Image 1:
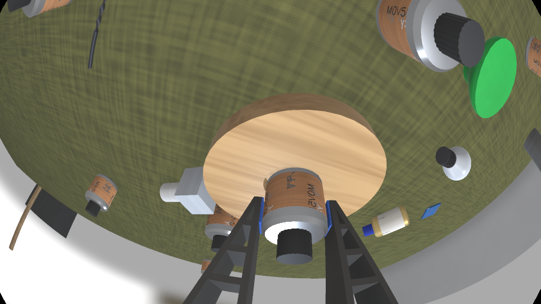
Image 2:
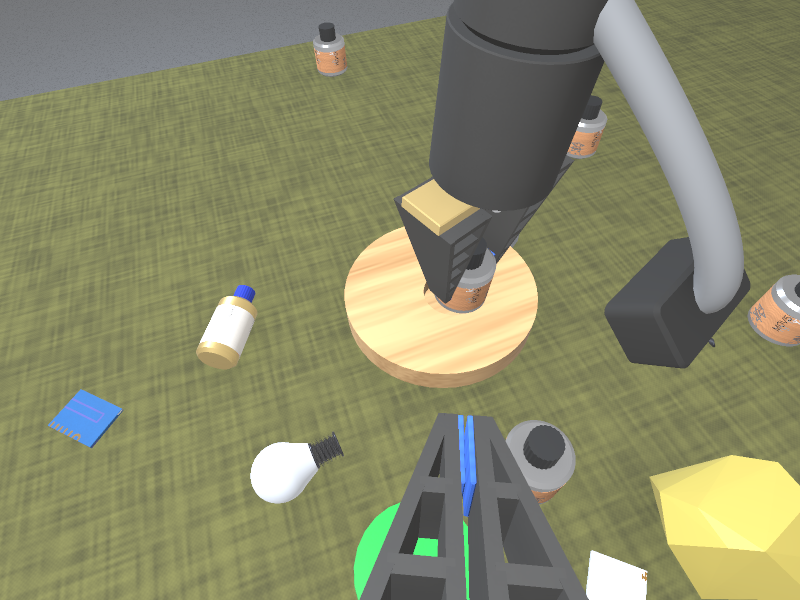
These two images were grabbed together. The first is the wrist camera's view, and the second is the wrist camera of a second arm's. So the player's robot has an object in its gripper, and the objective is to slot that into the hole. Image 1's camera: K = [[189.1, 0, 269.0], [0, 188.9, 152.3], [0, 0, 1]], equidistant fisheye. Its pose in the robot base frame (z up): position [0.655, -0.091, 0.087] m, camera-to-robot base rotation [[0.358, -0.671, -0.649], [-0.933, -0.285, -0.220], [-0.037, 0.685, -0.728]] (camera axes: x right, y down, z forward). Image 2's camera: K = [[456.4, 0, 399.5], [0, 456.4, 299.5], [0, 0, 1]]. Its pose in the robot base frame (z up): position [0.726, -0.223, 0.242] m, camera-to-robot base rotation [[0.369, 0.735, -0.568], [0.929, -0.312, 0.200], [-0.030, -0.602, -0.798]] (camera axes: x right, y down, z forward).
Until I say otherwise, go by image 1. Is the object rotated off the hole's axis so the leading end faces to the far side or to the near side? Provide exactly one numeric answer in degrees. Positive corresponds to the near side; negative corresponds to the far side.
-4.3

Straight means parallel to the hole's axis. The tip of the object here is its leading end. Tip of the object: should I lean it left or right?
Left.

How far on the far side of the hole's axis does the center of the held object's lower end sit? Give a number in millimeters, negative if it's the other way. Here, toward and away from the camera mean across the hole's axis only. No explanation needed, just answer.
-6.0

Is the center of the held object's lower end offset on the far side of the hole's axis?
no

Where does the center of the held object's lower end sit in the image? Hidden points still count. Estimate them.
[294, 185]

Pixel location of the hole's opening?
[292, 185]

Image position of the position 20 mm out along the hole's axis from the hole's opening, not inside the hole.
[293, 214]

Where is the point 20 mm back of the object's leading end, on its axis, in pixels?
[294, 214]

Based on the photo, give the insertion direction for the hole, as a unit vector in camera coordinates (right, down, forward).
[0.04, -0.68, 0.73]

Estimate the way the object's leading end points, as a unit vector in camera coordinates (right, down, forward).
[0.08, -0.63, 0.77]

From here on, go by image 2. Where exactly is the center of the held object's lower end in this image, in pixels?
[459, 293]

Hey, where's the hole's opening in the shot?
[452, 291]

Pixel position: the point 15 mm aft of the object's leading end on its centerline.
[463, 278]

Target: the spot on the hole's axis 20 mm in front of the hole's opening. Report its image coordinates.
[454, 270]

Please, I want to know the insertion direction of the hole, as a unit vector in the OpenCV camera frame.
[0.03, 0.60, 0.80]

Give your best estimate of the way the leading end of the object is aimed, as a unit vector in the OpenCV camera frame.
[-0.05, 0.58, 0.81]

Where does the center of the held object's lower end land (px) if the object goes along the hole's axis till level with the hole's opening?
[458, 297]

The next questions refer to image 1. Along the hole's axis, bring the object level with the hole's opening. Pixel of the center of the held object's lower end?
[293, 179]

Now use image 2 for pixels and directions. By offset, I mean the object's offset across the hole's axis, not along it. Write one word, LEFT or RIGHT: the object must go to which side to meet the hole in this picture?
LEFT

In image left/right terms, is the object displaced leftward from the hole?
No
